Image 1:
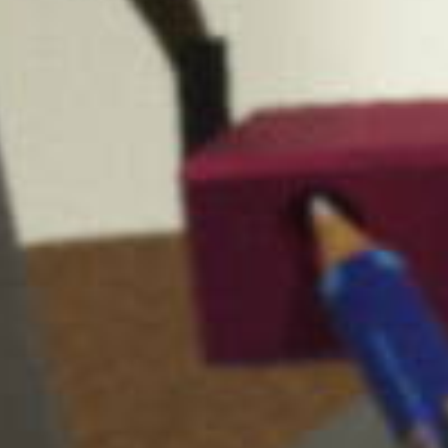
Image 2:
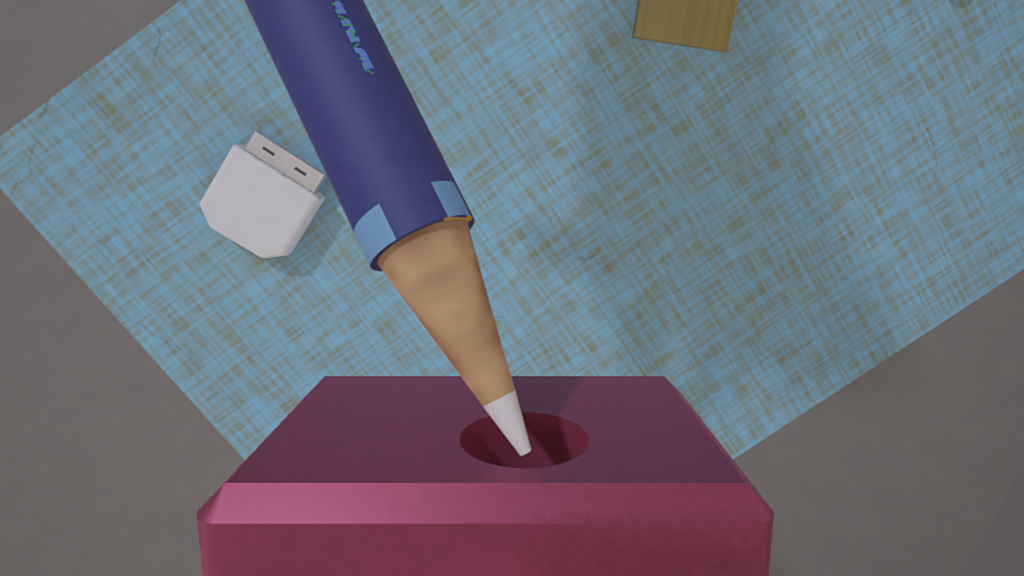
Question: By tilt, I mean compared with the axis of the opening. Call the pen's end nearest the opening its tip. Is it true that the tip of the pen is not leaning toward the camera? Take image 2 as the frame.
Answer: No
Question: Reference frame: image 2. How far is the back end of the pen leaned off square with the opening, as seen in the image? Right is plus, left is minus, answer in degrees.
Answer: -27°
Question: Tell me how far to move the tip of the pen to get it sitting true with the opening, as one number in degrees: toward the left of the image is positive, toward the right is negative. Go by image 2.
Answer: 27°
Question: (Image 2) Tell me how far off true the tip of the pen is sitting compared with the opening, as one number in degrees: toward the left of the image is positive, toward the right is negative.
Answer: -27°
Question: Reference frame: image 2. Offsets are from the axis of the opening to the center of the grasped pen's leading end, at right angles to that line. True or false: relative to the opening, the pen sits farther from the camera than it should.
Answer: False
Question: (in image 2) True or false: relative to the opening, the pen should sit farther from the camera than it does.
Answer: True
